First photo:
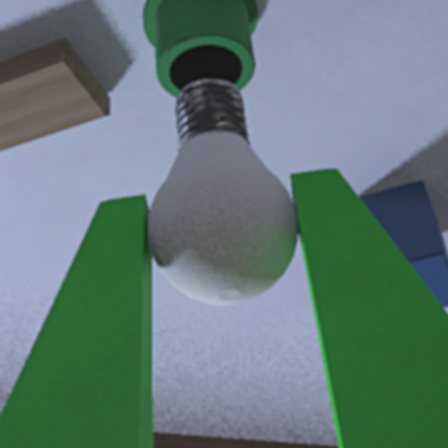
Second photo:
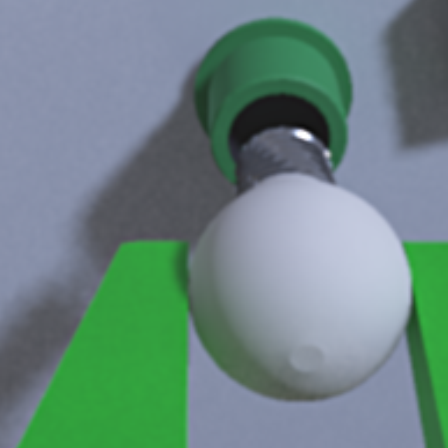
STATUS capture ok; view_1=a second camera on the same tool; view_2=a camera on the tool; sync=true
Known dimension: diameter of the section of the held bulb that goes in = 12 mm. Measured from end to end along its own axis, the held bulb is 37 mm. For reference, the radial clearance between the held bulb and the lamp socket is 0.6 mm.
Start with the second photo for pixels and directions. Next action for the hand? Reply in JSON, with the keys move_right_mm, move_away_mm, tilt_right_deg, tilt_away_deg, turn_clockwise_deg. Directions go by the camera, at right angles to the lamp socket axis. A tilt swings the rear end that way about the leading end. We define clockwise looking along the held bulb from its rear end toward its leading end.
{"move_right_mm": 0.0, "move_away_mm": -0.3, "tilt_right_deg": 0, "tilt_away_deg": 0, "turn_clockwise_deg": 0}
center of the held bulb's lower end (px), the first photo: (208, 101)
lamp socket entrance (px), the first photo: (205, 71)
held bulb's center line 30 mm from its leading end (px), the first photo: (224, 252)
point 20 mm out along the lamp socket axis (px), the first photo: (215, 160)
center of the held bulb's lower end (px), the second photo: (282, 169)
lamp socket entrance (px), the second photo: (279, 139)
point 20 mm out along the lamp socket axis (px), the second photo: (289, 220)
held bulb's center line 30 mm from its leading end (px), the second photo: (301, 313)
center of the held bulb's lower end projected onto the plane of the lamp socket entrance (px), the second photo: (279, 142)
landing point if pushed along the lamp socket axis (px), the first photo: (205, 70)
